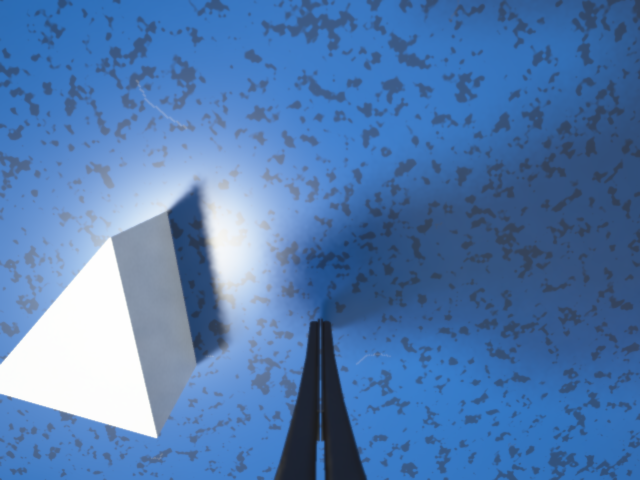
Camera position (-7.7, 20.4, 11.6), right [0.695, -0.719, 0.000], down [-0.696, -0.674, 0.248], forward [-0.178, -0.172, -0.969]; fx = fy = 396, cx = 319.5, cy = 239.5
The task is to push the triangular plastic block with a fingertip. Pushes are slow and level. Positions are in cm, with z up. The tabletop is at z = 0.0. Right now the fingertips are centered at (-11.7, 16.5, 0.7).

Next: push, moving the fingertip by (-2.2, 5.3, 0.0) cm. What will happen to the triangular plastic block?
It slides, and turns counterclockwise by about 25° (seen from above).

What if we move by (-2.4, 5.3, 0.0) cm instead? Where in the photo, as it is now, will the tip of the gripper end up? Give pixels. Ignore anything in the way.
(132, 268)

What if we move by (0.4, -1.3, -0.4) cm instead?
(358, 340)

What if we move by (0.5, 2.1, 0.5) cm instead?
(278, 278)
